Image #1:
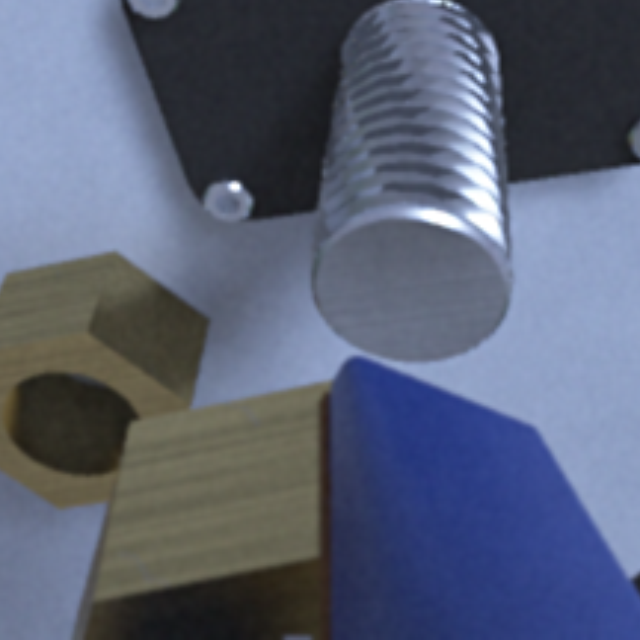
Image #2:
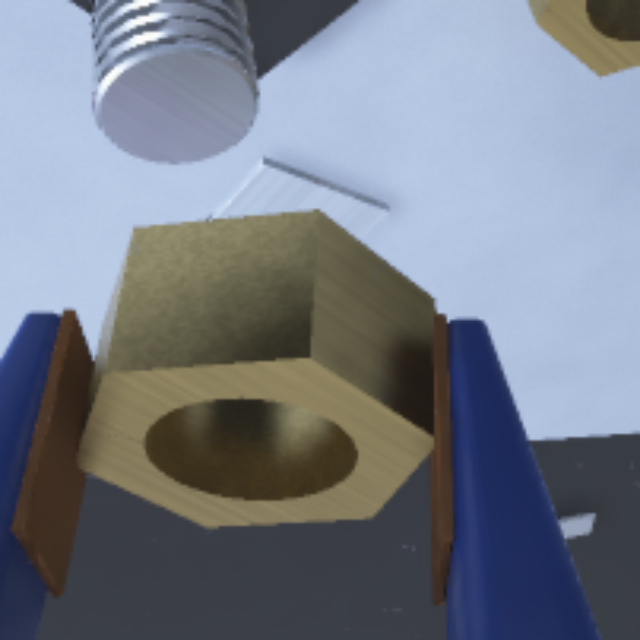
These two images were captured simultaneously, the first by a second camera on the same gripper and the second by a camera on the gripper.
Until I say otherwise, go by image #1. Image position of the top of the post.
[409, 292]

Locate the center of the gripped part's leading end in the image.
[303, 562]

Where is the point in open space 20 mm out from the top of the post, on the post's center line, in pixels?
[403, 465]

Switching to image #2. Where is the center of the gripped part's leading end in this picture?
[265, 311]

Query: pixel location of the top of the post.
[178, 111]

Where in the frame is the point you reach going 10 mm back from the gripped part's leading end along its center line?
[257, 391]

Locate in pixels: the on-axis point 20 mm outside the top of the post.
[191, 243]

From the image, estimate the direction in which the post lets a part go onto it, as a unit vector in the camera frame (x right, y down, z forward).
[-0.17, -0.78, 0.60]

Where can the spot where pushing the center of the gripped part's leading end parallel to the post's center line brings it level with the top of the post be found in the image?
[239, 134]

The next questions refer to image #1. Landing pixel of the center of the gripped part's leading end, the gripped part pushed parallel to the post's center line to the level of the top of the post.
[331, 318]

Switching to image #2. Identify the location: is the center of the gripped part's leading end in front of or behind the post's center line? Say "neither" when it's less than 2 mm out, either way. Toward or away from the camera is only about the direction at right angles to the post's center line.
behind

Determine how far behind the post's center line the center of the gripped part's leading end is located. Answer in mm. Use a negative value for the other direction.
4.9

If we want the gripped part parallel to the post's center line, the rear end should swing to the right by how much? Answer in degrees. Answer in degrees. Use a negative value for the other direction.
11

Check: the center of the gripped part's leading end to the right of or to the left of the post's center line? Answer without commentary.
right
